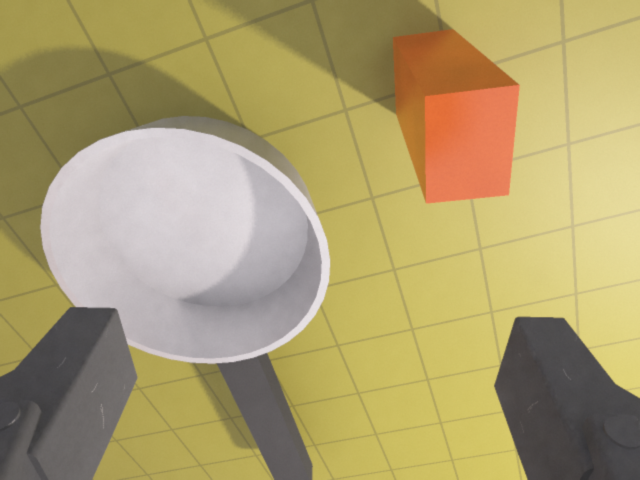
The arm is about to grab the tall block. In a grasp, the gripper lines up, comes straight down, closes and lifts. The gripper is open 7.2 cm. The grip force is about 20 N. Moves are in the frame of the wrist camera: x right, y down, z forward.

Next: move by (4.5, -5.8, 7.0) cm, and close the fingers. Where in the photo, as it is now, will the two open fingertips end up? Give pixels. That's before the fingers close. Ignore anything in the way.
(342, 129) and (555, 132)

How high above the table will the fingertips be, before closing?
4.2 cm

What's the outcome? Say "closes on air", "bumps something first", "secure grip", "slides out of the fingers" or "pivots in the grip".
secure grip

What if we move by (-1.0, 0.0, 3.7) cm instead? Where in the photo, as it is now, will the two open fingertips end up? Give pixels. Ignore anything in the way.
(146, 315) and (414, 321)

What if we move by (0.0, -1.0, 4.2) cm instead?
(188, 276) and (445, 282)

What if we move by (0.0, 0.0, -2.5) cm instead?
(58, 384) and (571, 396)

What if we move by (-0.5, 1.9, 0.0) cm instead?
(102, 442) and (478, 451)
